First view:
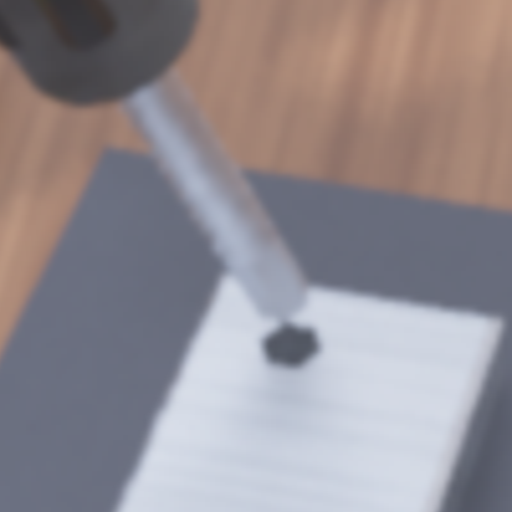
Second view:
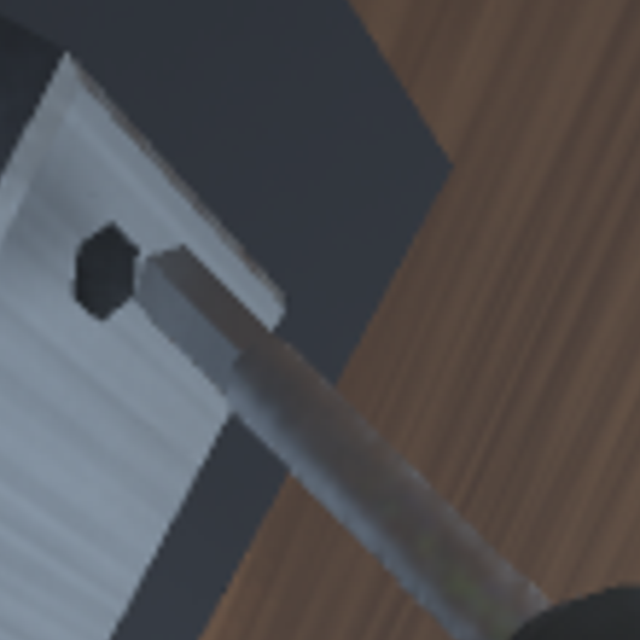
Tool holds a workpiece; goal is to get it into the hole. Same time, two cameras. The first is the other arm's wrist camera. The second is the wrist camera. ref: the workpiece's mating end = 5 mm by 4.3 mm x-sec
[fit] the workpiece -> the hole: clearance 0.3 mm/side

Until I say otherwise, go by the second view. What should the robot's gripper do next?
Swing the workpiece's rear end 12° up in the image and 12° farther from the camera, pivoting on its tip. Turn it 6° counterclockwise, as seen from its rear end. Shift the workpiece 1.2 mm down in the image. Then guide it straight in.
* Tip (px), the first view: (284, 300)
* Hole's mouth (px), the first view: (290, 345)
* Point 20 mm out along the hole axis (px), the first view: (267, 178)
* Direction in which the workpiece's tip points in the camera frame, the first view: [0.28, 0.50, 0.82]
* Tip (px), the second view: (168, 283)
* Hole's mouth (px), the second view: (106, 272)
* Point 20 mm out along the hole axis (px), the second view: (377, 425)
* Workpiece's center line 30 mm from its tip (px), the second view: (474, 592)
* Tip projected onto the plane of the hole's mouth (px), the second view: (110, 251)
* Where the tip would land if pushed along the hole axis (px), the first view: (289, 335)
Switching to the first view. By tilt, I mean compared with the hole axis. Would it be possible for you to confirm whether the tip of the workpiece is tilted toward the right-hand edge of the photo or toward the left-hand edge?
It is tilted toward the right-hand edge.
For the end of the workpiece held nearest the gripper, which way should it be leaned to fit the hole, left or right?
right
